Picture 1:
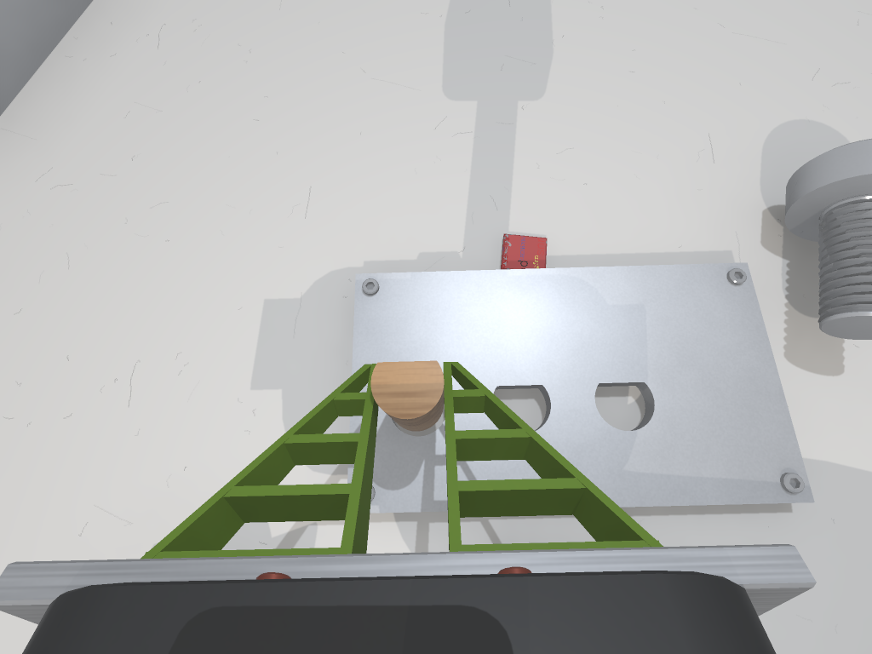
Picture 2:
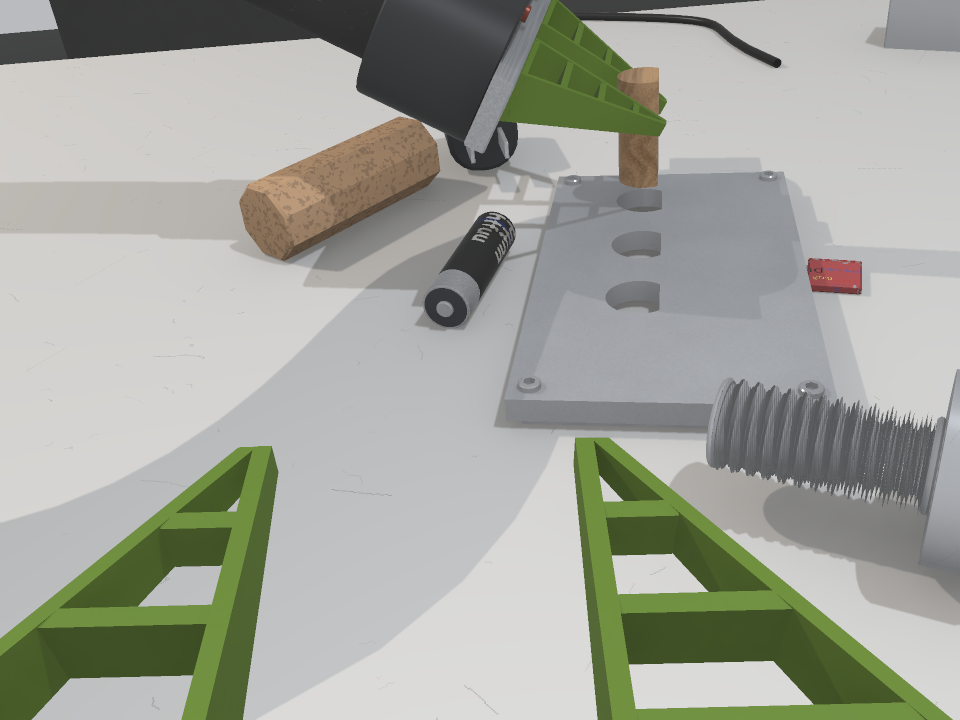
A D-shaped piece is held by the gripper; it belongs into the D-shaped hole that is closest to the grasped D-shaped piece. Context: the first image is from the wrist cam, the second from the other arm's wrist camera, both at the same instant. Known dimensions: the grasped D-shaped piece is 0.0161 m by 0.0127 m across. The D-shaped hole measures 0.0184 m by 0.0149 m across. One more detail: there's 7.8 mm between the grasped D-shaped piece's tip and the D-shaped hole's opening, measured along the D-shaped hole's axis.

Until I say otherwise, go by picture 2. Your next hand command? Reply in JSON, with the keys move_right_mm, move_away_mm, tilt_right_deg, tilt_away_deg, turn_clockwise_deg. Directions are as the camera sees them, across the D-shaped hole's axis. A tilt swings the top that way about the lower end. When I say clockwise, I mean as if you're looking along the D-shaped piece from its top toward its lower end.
{"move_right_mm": 0.2, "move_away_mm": -0.1, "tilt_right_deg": 0, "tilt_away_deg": 0, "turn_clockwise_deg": 0}
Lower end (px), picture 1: (416, 403)
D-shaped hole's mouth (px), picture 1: (418, 406)
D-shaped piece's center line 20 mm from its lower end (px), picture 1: (411, 392)
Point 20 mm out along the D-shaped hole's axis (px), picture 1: (414, 396)
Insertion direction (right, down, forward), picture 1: [0.02, 0.31, 0.95]
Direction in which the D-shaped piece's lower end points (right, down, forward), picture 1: [0.02, 0.31, 0.95]
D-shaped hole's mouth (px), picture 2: (644, 200)
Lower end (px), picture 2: (643, 177)
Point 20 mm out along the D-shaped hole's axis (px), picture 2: (644, 142)
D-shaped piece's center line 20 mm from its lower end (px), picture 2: (643, 118)
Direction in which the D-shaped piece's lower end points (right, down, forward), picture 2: [0.09, 0.83, 0.54]
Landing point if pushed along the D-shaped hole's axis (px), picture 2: (643, 200)
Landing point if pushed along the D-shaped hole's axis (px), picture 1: (418, 406)

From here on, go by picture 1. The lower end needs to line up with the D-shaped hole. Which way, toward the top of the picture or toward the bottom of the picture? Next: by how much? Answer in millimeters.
0.2 mm up
